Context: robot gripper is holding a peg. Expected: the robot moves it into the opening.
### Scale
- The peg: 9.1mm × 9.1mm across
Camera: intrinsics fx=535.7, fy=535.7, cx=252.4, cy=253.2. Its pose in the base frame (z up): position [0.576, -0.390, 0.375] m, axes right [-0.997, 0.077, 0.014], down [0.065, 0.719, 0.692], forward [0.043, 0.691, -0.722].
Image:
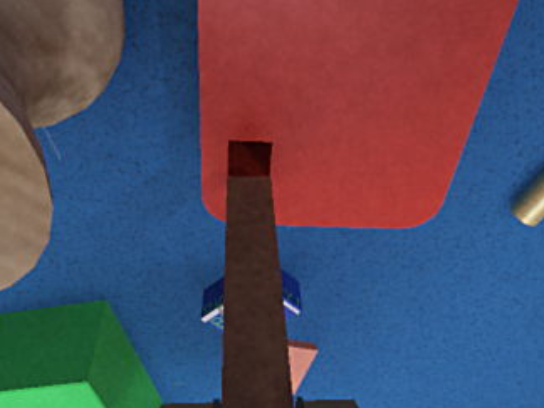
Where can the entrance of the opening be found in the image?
(249, 159)
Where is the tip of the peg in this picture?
(249, 194)
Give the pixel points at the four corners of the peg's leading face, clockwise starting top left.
(229, 178), (268, 177), (268, 210), (230, 211)
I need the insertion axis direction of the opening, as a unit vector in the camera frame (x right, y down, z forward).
[-0.01, -0.69, 0.72]
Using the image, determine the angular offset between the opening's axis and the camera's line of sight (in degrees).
34°
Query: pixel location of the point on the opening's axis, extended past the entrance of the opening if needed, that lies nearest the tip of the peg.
(249, 179)
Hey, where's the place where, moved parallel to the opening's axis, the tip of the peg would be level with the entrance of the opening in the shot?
(249, 174)
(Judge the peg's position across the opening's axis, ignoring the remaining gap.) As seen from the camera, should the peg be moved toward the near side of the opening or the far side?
near
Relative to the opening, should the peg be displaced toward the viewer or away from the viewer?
Toward the viewer
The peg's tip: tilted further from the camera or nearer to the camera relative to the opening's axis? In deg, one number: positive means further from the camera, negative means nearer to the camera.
5
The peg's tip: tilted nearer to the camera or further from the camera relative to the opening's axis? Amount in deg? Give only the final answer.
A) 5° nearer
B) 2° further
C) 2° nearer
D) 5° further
D
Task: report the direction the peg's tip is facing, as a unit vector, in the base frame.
[0.02, 0.09, -1.00]
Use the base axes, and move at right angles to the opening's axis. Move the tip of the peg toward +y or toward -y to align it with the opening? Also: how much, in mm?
-y, 3.8 mm
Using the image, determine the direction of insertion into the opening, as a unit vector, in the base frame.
[0.00, 0.00, -1.00]
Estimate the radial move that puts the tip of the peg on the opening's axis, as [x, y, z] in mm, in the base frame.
[-0.4, -3.8, 0.0]
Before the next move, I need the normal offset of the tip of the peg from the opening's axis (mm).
3.9 mm
